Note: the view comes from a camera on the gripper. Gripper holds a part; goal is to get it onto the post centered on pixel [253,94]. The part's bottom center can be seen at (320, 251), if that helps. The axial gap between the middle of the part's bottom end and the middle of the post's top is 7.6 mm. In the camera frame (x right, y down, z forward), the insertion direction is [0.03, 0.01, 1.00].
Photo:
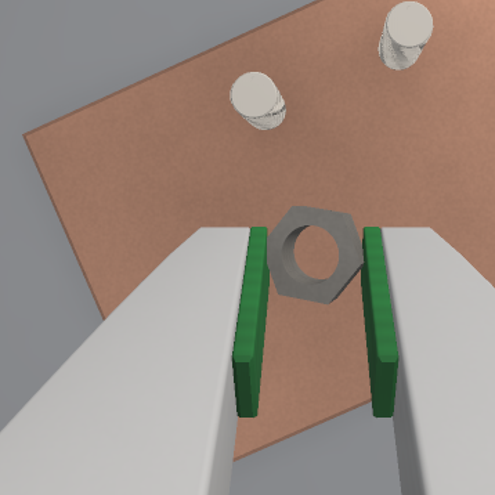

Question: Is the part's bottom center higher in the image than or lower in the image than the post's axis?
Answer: lower

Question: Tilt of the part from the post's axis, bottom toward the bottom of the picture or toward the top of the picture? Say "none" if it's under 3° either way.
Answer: none

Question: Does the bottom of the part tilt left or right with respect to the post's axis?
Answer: right

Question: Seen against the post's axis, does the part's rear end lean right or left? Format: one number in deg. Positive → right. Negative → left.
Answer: -11.6

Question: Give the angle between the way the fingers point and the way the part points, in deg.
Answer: 35.5°

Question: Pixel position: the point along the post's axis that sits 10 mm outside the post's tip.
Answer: (245, 84)

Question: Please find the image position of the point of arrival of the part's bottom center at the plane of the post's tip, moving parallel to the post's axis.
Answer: (321, 247)

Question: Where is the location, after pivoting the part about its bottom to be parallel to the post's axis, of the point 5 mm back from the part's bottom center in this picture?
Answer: (319, 254)
